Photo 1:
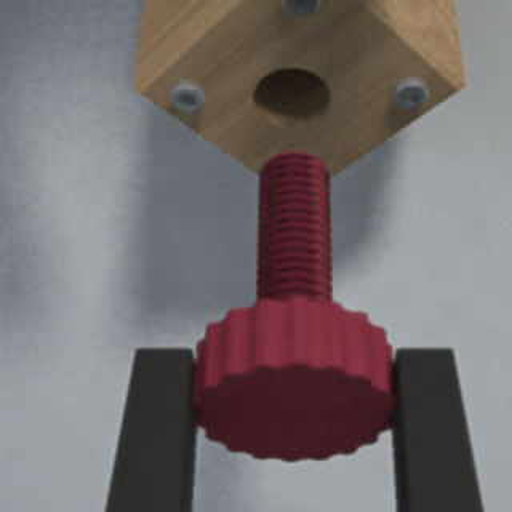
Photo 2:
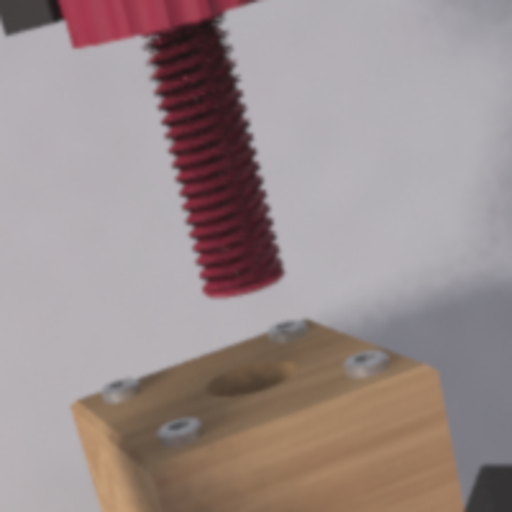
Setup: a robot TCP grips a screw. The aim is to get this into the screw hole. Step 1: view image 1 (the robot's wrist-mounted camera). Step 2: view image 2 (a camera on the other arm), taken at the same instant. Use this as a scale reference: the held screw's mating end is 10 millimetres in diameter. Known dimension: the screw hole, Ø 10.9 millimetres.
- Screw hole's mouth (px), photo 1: [291, 99]
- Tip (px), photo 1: [294, 174]
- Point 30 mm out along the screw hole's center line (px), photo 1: [291, 269]
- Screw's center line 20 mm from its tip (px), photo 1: [294, 290]
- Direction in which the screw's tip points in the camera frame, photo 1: [0.00, -0.86, 0.52]
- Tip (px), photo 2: [244, 284]
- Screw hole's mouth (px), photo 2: [251, 378]
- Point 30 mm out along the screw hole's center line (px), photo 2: [187, 116]
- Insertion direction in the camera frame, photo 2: [0.25, 0.89, 0.37]
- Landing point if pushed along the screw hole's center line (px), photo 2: [263, 363]
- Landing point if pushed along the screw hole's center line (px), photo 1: [294, 124]
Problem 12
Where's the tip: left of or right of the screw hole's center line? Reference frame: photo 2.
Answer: Right
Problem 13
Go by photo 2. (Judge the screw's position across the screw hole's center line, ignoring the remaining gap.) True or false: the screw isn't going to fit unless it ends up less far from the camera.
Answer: True
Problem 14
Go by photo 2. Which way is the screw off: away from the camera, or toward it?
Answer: away
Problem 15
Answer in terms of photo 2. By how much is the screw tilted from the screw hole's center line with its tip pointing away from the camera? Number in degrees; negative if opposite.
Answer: 0
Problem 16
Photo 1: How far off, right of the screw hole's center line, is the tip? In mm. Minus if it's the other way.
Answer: 0.4
